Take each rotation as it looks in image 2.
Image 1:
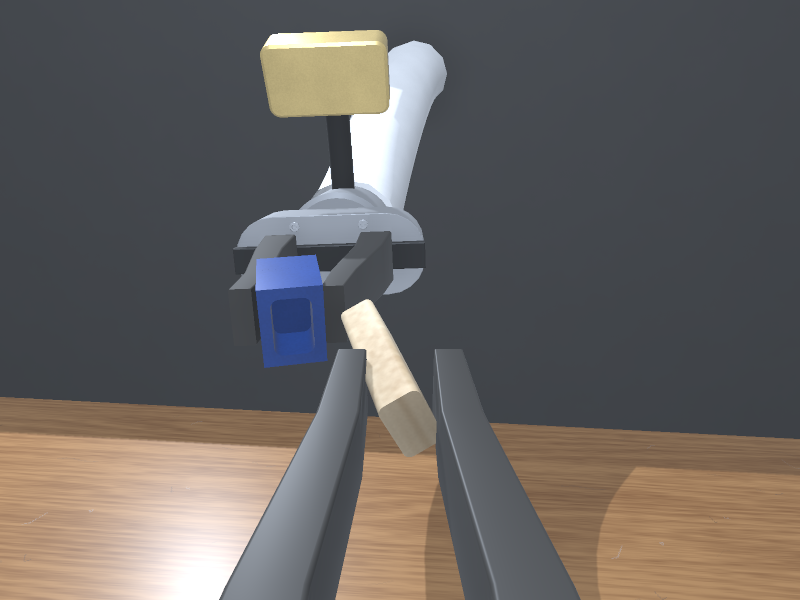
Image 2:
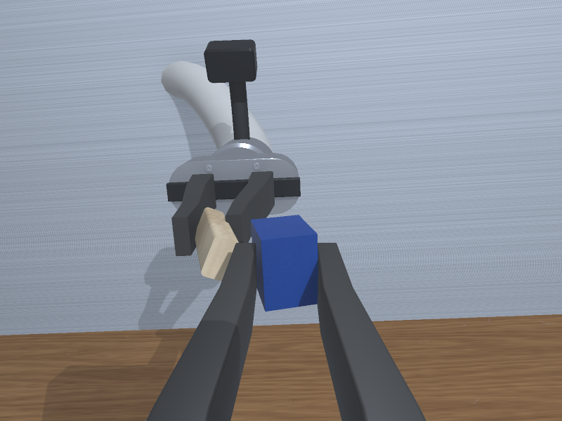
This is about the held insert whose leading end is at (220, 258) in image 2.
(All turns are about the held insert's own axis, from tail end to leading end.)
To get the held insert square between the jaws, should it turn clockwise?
No
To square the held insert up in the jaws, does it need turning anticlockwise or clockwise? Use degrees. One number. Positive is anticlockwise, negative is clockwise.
26
